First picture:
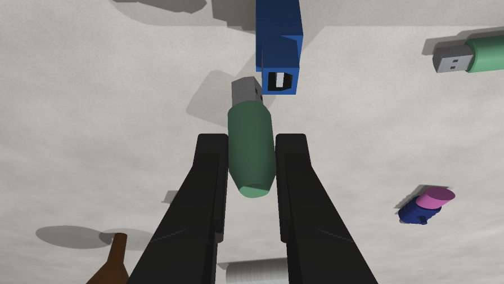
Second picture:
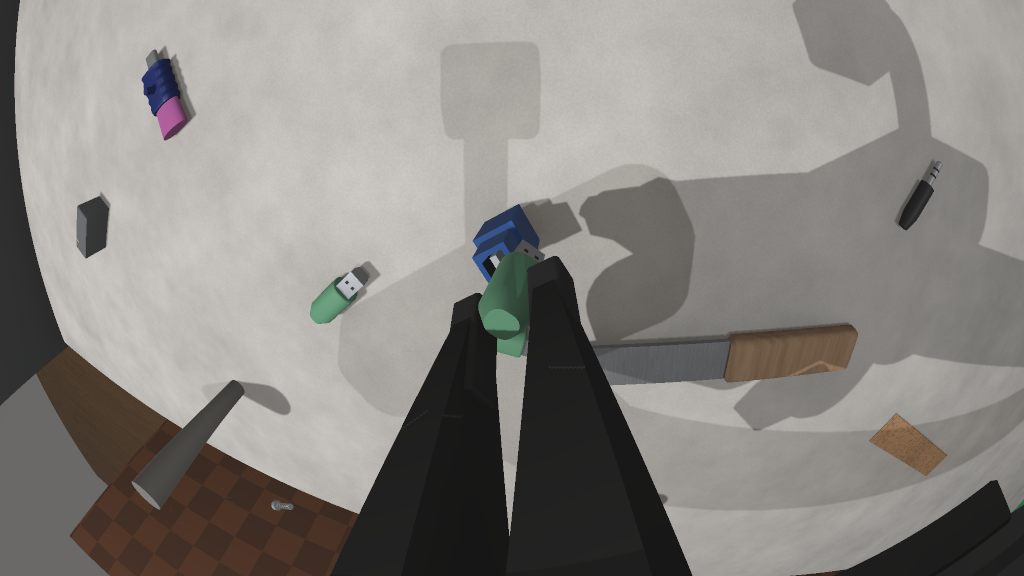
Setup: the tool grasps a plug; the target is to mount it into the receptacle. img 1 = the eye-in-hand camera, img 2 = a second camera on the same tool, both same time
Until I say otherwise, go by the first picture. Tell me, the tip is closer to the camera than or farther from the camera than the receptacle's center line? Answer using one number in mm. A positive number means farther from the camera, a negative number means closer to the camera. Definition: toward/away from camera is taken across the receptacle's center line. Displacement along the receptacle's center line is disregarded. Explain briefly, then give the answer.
The first picture: tip at [247, 85], receptacle at [280, 81]
The second picture: tip at [527, 255], receptacle at [497, 266]
Let g be the gap along the axis, d the offset away from the first picture's camera, and s the offset to the right in the first picture
s ≈ -10.5 mm
In the first picture it looks 0.3 mm out along the axis: 0.71 g + 0.7 d + 0.04 s = 0.3
In the second picture it looks -6.2 mm out along the axis: 0.43 g - 0.53 d + 0.73 s = -6.2
Solving: g = 2.1 mm, d = -1.1 mm
So: -1.1
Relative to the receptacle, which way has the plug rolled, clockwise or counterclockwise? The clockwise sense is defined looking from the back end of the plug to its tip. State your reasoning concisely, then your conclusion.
Across its tip, its midline runs from [237, 89] to [257, 81]
Matched to the receptacle, that would run from [236, 85] to [258, 84]
So it's rolled about 27° counterclockwise
So: counterclockwise
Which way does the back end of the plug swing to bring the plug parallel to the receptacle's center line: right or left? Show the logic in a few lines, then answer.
Tip at [247, 85]
30 mm back along its center line: [252, 165]
If it were straight, that would be at [246, 165]
The difference has a component of 6.0 px right
At about 3.68 px/mm, that's 6.0 / 3.68 = 1.6 mm
Its back end leans asin(1.6 / 30) = 3° that way, so its tip points left
So: left
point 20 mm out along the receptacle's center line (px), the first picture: [283, 131]
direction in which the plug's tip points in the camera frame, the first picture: [-0.05, -0.82, 0.57]
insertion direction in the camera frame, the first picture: [0.00, -0.82, 0.58]
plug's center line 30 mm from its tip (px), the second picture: [507, 307]
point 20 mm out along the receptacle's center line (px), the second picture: [485, 296]
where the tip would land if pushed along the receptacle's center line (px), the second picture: [528, 253]
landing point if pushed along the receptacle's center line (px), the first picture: [247, 80]
